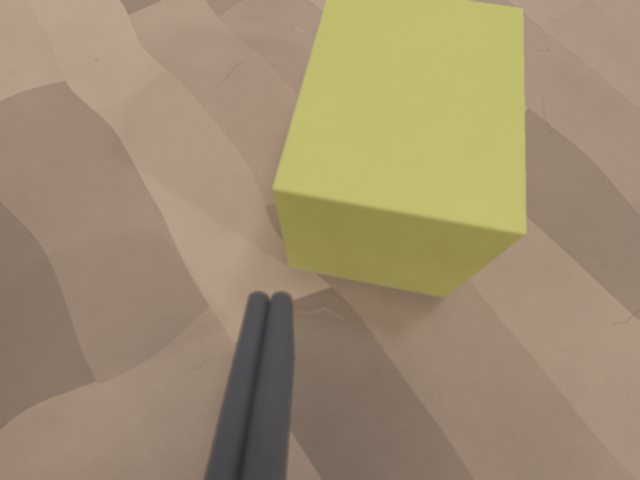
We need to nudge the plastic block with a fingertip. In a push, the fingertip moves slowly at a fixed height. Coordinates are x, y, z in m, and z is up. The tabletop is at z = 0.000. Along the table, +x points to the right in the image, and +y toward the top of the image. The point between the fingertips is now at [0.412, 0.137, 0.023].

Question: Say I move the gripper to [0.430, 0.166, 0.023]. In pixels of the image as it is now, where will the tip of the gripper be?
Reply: [350, 213]

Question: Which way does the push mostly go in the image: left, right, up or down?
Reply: up

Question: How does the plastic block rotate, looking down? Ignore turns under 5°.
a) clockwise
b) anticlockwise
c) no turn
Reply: c
